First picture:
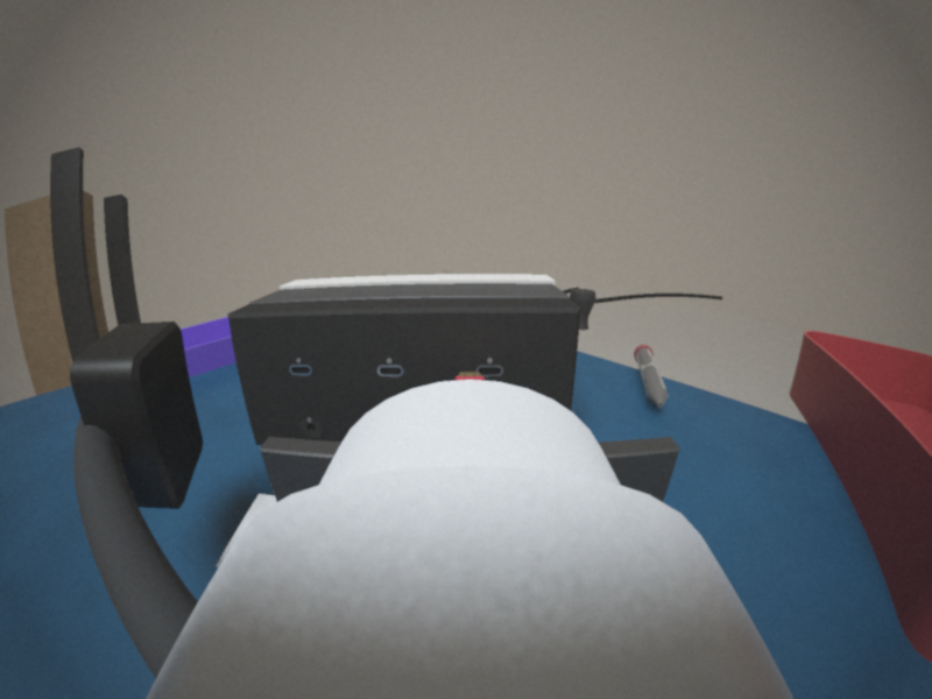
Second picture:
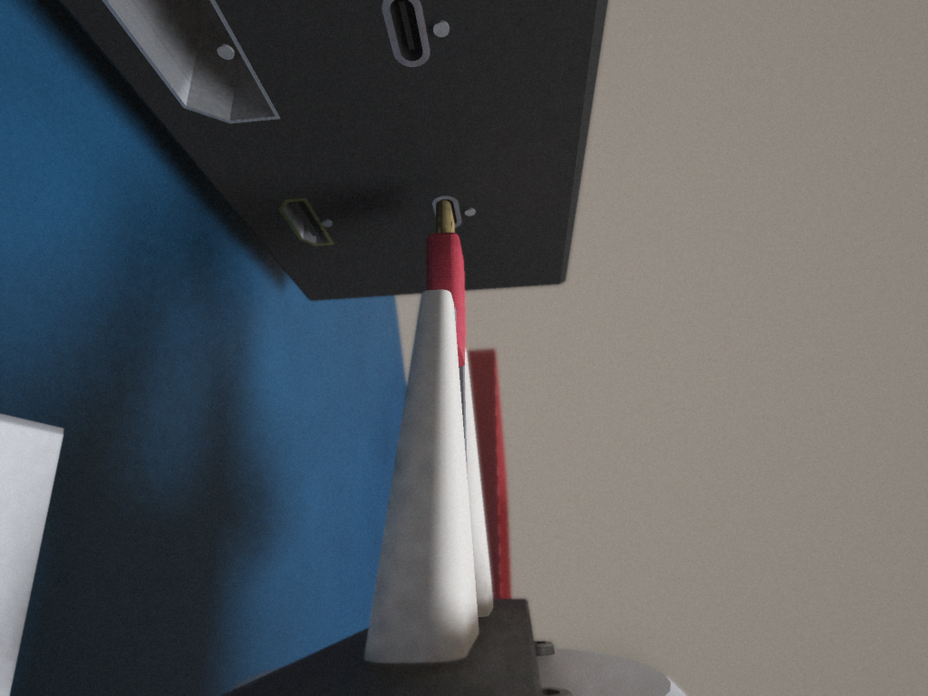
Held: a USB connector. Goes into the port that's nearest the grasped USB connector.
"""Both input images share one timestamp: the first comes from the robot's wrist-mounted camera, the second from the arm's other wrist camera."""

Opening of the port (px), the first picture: [489, 370]
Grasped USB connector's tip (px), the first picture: [469, 374]
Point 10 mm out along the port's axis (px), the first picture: [491, 381]
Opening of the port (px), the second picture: [447, 212]
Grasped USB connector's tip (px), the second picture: [445, 213]
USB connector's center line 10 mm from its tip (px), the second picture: [446, 264]
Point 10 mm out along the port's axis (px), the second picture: [448, 259]
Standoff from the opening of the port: 5 mm
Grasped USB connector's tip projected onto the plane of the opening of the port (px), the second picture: [445, 187]
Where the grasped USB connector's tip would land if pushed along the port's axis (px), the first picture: [469, 369]
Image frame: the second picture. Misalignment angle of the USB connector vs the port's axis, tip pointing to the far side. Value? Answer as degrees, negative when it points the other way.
0.0
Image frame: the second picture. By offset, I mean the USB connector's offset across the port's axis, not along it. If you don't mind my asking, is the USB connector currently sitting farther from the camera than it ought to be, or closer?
closer
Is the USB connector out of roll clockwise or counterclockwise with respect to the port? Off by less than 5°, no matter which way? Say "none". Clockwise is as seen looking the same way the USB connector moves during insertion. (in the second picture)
none
